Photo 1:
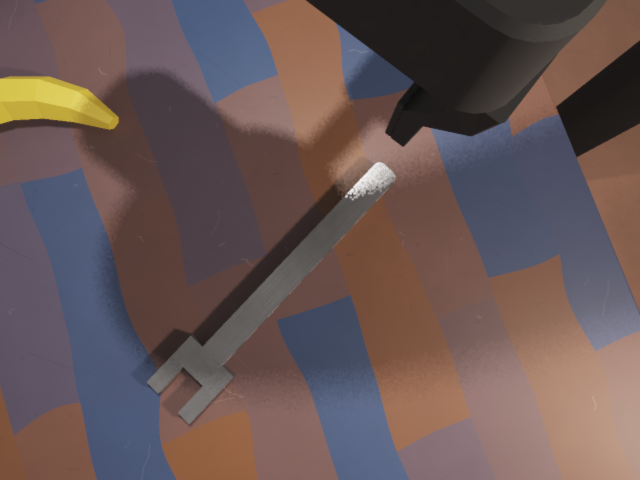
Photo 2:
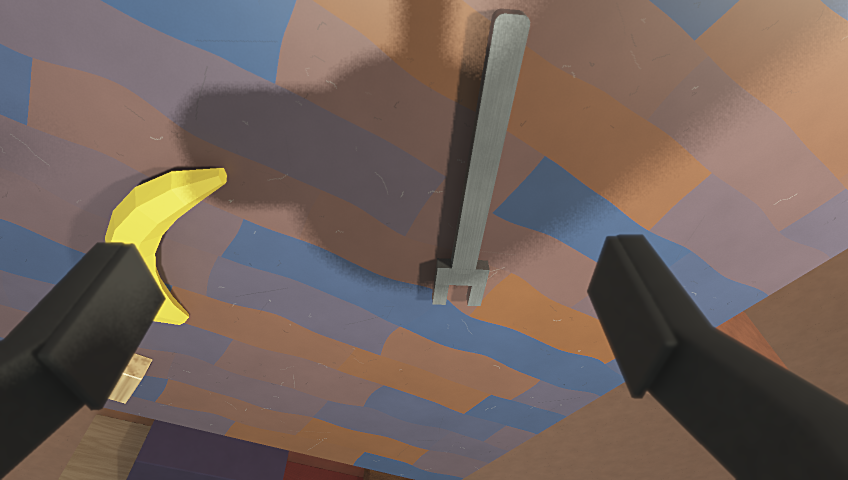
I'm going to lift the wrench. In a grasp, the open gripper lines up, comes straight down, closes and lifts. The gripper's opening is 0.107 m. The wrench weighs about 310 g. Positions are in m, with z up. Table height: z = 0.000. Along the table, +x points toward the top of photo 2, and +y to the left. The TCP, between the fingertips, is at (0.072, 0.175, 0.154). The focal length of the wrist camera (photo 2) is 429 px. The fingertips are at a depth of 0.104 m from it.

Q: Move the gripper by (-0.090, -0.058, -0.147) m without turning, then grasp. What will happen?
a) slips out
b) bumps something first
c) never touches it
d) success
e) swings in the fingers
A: d
